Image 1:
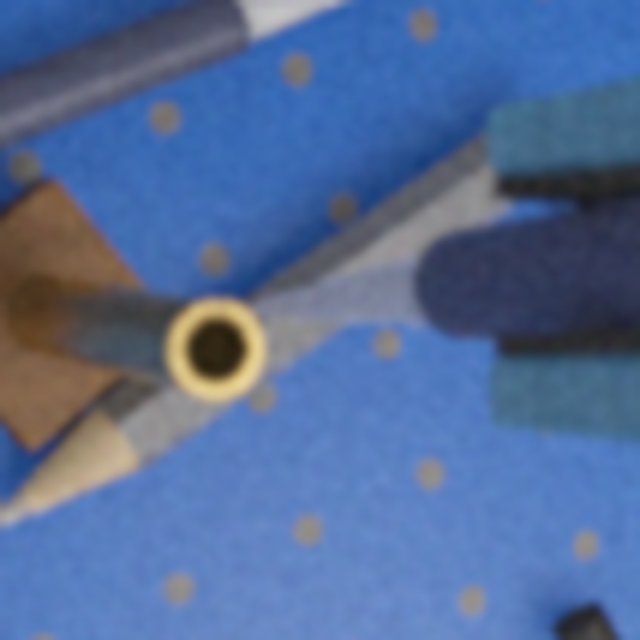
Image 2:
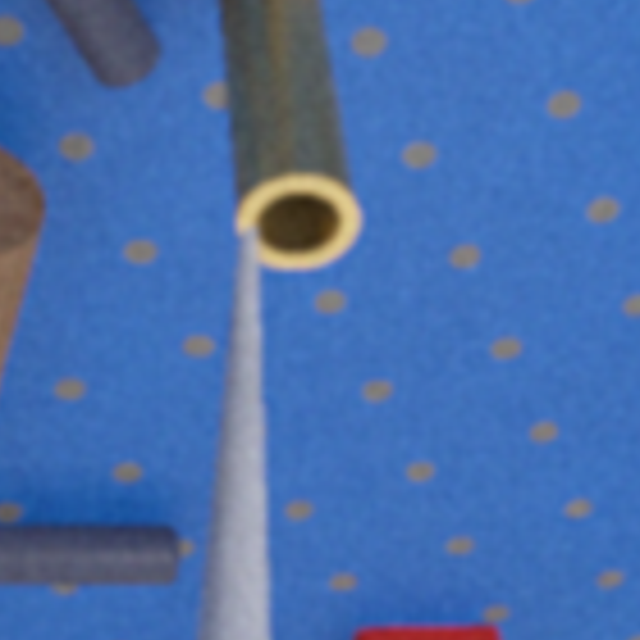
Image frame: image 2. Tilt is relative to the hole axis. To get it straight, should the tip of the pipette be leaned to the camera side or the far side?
Lean it 5° to the far side.
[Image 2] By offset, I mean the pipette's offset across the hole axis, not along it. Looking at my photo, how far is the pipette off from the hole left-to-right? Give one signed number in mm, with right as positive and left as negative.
-3.7 mm
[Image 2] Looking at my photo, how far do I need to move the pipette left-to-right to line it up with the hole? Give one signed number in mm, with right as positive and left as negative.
+3.7 mm
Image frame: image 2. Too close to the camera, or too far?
Too close.
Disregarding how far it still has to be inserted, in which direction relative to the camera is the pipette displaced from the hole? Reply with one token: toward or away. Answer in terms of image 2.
toward
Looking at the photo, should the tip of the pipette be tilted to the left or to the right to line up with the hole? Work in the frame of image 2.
To the left.
